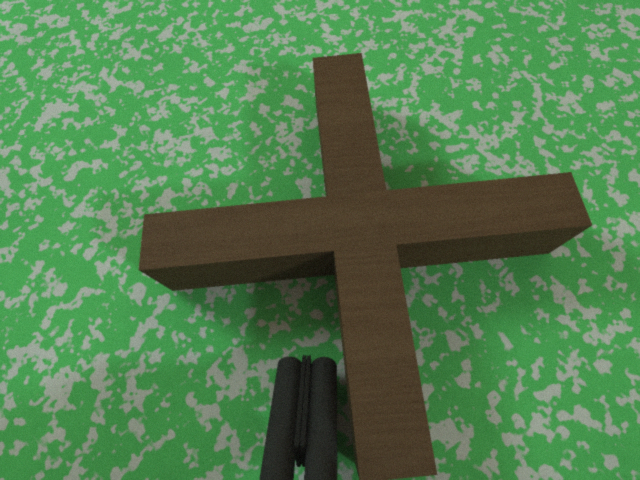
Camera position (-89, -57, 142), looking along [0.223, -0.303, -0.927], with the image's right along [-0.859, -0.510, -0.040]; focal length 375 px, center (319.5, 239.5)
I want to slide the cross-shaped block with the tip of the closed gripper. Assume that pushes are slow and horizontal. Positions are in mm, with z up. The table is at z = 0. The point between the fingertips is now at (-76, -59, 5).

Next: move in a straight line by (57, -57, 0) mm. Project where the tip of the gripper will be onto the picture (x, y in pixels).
(263, 174)

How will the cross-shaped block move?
It slides, and turns clockwise by about 20° (seen from above).
